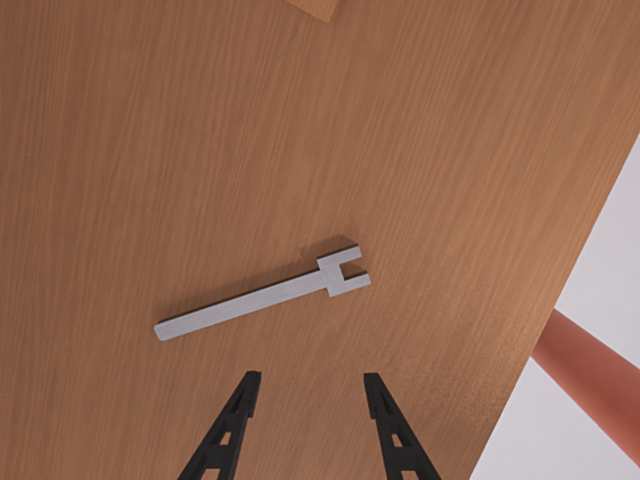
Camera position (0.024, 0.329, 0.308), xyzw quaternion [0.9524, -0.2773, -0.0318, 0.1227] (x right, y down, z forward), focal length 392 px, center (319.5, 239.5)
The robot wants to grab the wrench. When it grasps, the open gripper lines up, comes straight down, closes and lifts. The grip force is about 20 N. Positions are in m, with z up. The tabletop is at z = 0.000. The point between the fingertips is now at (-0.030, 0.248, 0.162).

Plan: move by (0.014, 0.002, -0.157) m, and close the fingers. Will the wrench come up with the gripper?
No.

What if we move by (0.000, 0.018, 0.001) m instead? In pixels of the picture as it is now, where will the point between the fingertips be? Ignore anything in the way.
(288, 345)

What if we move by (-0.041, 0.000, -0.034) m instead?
(247, 374)
